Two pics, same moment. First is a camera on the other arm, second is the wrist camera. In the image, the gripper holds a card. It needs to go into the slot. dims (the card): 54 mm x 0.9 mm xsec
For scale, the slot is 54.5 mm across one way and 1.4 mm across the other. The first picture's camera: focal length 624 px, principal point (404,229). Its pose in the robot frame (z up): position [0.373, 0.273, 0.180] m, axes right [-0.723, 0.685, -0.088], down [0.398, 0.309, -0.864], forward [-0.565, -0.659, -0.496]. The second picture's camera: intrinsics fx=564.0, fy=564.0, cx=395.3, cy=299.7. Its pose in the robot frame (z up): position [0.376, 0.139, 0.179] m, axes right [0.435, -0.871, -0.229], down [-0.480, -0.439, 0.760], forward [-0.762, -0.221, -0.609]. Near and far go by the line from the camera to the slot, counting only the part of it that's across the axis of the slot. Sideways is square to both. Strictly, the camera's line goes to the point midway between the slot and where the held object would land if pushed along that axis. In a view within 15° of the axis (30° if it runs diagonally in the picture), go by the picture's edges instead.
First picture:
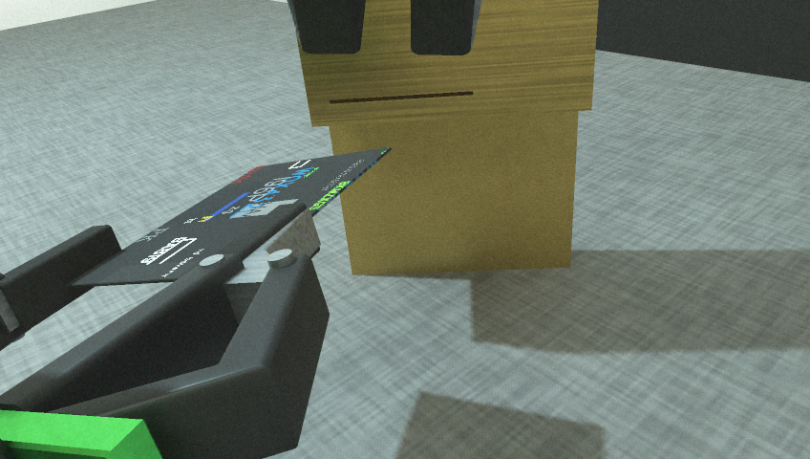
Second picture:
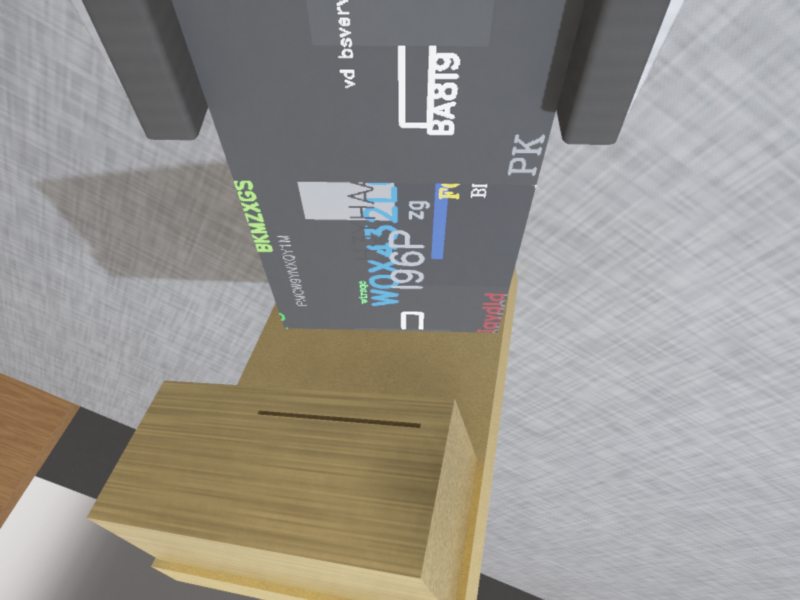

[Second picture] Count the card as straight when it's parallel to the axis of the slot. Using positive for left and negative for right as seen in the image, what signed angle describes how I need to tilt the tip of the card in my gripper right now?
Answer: -9°

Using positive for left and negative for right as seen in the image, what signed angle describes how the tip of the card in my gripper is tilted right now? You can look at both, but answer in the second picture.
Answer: 9°

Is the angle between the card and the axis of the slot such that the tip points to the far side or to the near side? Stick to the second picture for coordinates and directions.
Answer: far side

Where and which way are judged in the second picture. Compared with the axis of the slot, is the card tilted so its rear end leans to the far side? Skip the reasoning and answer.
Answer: no

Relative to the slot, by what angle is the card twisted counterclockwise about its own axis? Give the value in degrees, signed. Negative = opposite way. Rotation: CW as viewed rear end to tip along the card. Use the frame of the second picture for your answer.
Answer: 11

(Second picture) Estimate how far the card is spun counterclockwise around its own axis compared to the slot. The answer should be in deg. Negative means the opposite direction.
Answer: 11
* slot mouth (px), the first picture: (400,97)
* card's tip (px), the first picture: (320,158)
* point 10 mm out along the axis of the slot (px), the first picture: (398,106)
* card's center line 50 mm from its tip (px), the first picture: (236,217)
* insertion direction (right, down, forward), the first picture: [0.07, -0.50, 0.86]
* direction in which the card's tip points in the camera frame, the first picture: [0.35, -0.42, 0.84]
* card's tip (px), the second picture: (390,329)
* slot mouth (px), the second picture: (334,418)
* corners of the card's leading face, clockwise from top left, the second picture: (290,325), (491,330), (492,333), (289,328)
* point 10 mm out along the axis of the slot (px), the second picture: (322,401)
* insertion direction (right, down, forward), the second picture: [0.27, 0.65, 0.71]
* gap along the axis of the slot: 33 mm
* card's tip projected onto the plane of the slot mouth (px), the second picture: (421,398)
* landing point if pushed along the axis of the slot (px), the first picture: (336,123)
